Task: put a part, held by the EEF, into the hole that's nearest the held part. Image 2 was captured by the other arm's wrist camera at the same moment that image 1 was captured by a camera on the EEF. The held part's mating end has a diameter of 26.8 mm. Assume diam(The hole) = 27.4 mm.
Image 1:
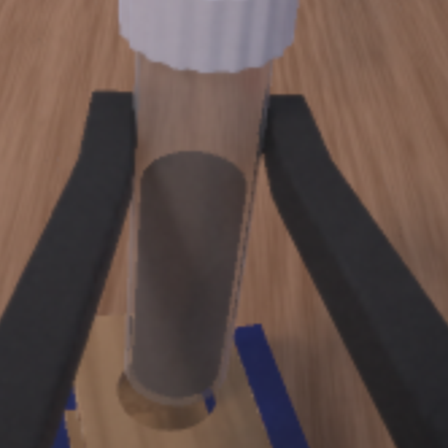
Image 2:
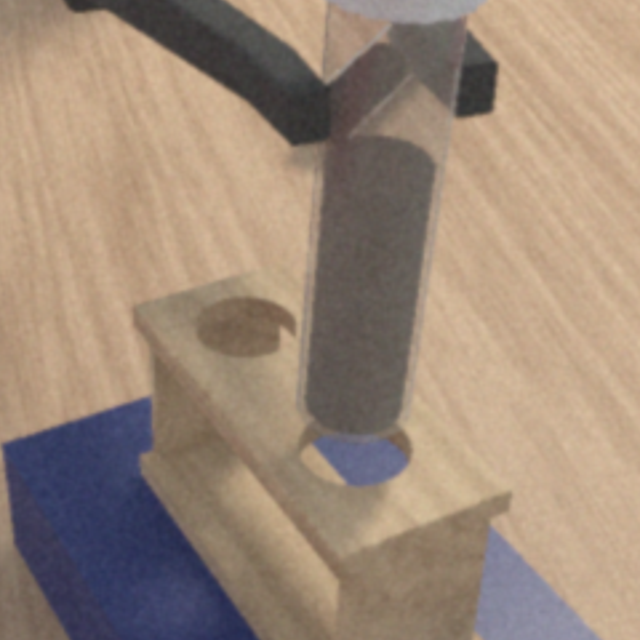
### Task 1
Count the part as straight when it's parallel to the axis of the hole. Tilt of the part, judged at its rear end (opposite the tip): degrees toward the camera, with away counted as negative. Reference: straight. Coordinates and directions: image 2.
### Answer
2°

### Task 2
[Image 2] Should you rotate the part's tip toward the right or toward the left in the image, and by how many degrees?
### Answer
Toward the right, 2°

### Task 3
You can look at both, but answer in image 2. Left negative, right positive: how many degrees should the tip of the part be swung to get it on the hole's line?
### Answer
2°

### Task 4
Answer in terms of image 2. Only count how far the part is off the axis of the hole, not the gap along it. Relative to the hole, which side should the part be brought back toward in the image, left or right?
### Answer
Right

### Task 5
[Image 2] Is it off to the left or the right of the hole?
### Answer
left
